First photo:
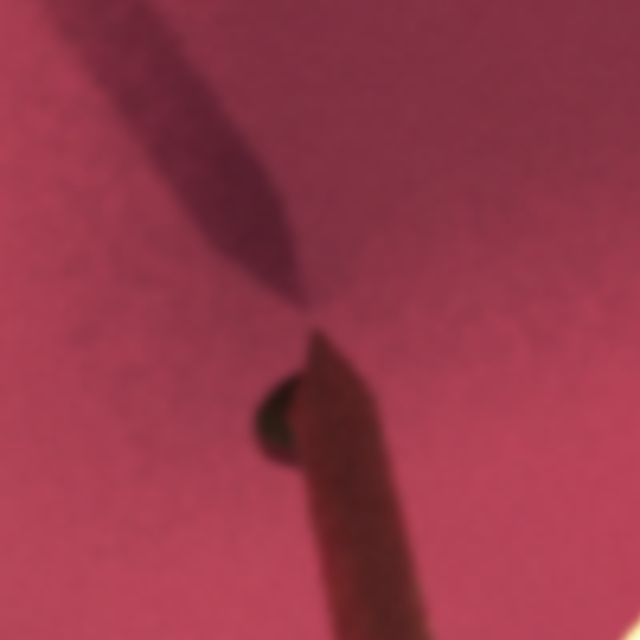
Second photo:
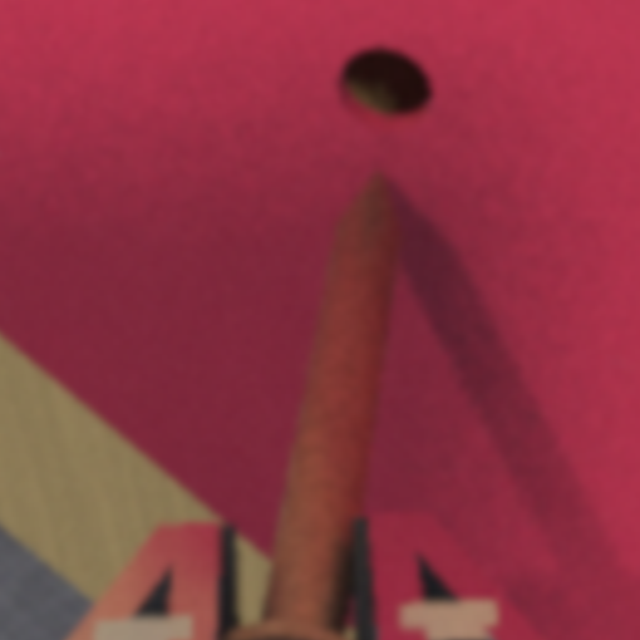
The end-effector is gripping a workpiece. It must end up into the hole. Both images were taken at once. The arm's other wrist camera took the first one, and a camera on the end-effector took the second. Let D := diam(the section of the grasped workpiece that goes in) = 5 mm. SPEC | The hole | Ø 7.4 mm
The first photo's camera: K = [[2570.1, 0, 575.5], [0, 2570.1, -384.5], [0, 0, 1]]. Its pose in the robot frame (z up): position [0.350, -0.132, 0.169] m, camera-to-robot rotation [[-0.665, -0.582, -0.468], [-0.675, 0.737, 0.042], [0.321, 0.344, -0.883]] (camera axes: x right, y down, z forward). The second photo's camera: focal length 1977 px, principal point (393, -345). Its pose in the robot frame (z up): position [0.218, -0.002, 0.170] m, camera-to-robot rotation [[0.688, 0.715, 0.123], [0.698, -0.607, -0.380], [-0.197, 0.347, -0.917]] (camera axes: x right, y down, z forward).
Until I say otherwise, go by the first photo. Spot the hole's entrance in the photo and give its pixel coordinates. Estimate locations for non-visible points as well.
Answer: (313, 418)

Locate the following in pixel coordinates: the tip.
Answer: (317, 332)

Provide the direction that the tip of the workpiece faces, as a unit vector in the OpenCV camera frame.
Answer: [-0.22, -0.35, 0.91]

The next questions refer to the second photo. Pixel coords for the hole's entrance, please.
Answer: (384, 89)

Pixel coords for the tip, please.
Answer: (378, 174)

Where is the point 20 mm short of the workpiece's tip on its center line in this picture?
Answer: (348, 352)

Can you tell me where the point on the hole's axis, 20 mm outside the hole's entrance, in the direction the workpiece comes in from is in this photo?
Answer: (324, 253)

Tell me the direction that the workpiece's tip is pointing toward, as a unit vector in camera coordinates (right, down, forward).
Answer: [0.09, -0.36, 0.93]

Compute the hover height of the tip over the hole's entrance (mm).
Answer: 1.1

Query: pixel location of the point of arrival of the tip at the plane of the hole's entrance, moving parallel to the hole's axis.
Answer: (381, 166)

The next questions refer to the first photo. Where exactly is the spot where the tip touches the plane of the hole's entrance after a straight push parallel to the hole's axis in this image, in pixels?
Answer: (313, 321)

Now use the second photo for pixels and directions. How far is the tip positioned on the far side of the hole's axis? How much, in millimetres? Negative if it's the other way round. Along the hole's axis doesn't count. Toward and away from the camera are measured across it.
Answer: +6.7

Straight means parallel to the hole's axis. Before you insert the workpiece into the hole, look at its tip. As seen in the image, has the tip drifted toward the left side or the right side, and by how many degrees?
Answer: The left side, 6 degrees
